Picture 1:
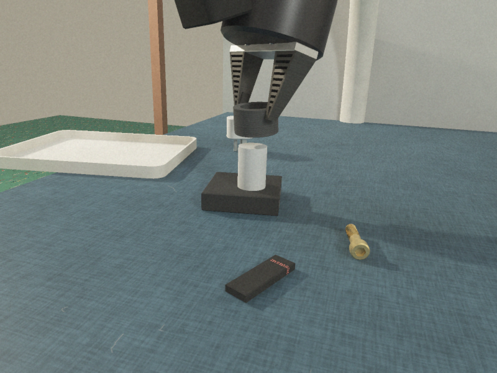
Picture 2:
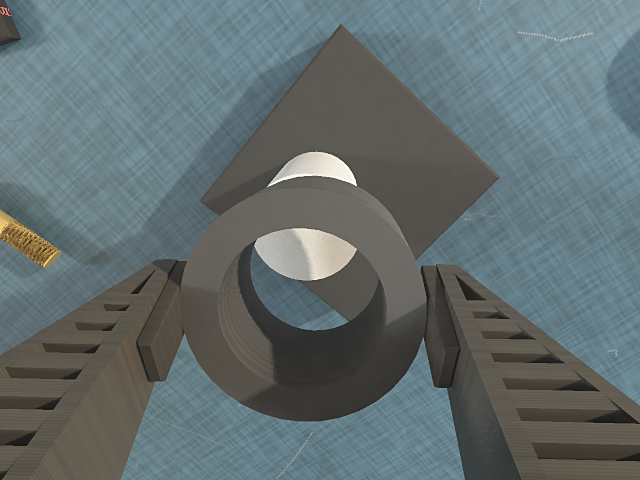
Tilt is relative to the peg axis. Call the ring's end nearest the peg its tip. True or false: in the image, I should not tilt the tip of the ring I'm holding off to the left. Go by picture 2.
False
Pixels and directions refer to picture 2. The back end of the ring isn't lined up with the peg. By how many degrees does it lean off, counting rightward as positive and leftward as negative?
-2°
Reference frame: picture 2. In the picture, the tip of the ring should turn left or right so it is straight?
left
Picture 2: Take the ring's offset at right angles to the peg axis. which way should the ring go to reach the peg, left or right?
left
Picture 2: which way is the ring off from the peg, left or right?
right
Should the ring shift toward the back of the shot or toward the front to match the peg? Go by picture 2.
Toward the front
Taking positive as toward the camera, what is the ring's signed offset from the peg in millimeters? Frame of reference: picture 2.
-4.3 mm
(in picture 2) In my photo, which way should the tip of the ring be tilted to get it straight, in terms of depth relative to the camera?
Toward the camera
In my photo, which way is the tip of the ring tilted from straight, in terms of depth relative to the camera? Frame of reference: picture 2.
Away from the camera
